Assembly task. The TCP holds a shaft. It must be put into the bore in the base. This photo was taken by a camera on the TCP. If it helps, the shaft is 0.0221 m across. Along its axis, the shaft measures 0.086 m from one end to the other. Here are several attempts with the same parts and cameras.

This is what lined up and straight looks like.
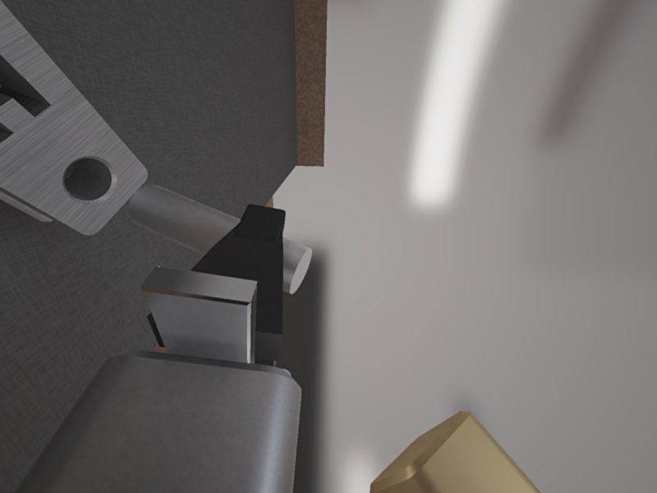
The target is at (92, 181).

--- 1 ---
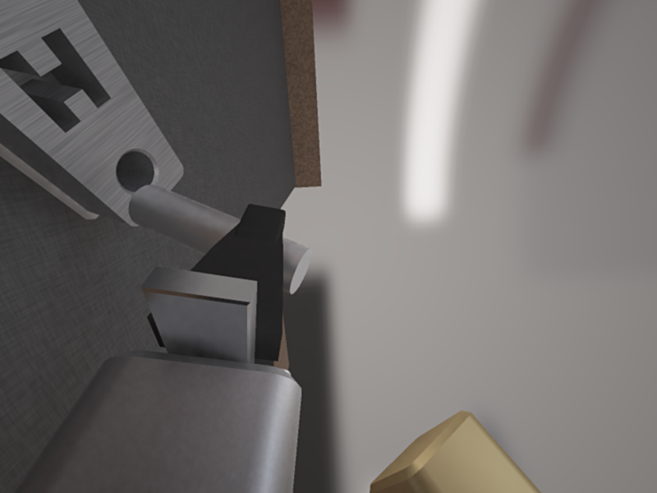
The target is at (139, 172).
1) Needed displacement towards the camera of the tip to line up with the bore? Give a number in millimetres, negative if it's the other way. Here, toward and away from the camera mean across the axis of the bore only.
-11
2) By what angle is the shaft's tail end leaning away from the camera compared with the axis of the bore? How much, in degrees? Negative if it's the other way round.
1
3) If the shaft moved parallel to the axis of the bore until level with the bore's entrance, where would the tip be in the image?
(112, 194)

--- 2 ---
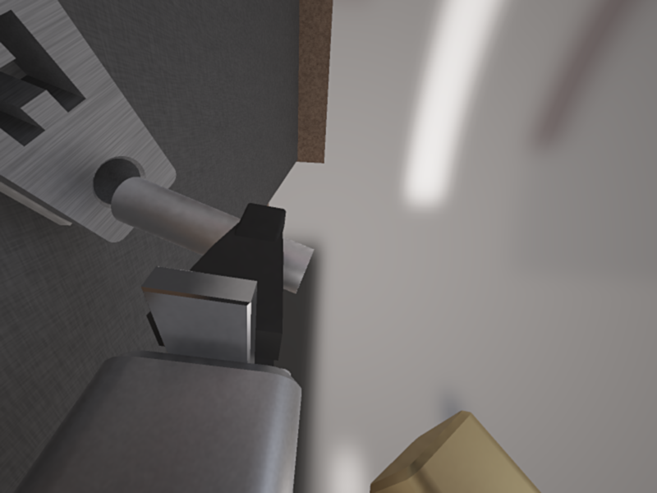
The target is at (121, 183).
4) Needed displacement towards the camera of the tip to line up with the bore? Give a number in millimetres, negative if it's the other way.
-3
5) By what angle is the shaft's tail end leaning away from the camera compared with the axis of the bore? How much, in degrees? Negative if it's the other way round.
9
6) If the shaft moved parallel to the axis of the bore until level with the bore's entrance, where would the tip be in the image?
(110, 190)

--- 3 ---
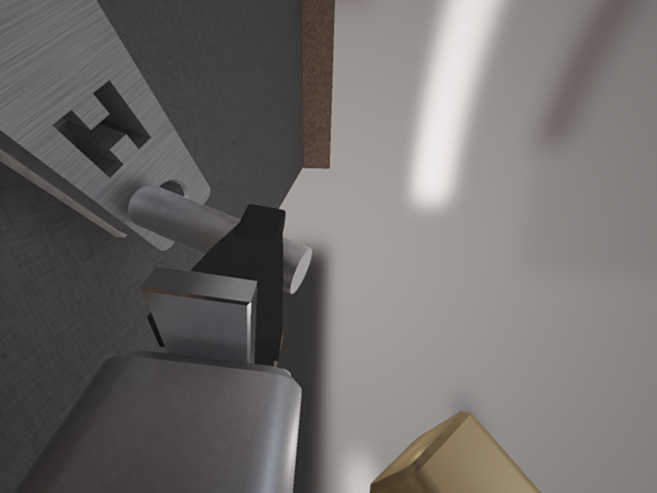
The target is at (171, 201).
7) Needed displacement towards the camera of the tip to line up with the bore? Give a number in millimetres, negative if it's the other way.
-18
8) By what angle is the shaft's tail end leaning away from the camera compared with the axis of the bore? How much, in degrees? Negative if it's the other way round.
0
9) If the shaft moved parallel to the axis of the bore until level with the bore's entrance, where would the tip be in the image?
(140, 202)

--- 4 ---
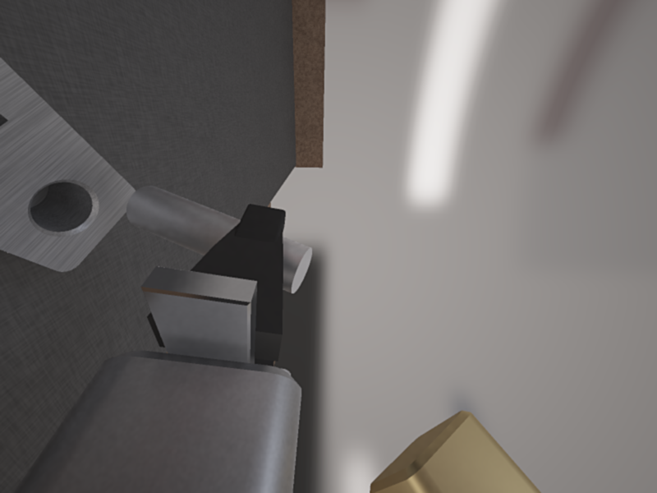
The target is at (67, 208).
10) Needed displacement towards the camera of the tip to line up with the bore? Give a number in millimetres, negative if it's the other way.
17
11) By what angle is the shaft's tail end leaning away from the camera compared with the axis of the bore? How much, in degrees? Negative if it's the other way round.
0
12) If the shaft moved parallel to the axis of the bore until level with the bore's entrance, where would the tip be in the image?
(118, 194)

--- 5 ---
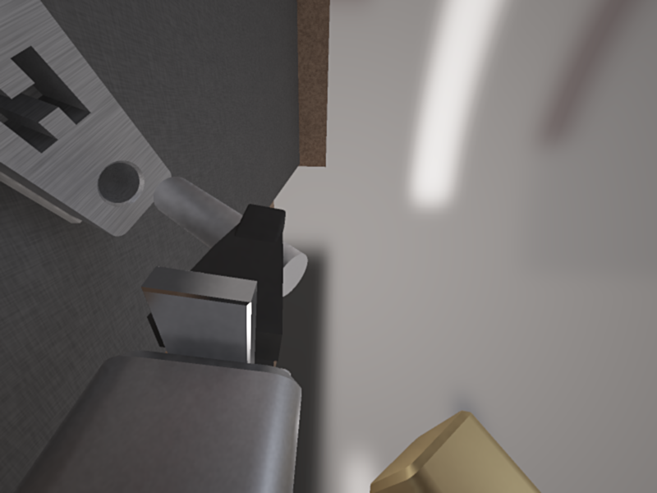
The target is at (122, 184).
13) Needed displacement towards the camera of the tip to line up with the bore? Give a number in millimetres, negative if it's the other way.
4
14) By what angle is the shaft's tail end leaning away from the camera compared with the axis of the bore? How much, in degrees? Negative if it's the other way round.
-11
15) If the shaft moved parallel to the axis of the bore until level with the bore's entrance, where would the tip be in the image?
(133, 178)

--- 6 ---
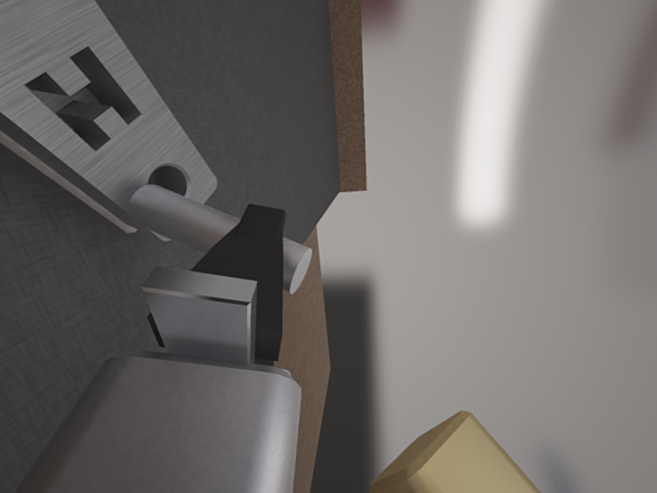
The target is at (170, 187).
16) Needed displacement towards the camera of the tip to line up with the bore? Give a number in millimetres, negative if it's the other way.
-12
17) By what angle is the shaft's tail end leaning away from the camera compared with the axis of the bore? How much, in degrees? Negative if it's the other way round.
11
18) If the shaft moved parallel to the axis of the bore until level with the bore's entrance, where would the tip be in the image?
(142, 203)

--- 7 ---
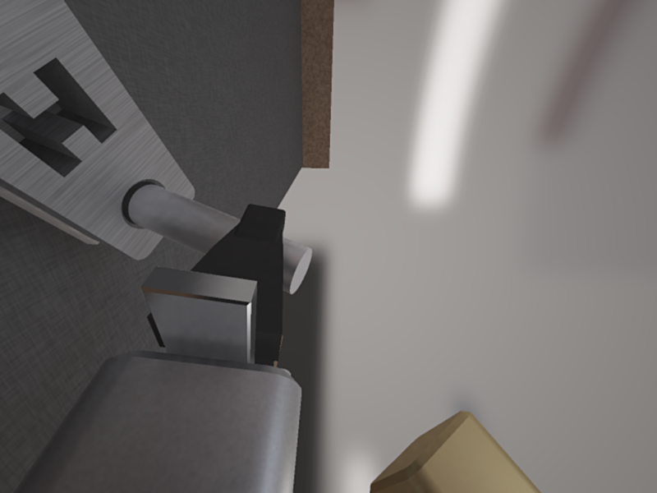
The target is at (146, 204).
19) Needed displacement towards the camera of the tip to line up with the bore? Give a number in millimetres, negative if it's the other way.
0
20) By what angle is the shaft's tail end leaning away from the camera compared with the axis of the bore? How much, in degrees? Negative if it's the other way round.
0
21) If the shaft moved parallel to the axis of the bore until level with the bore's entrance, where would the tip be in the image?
(146, 204)
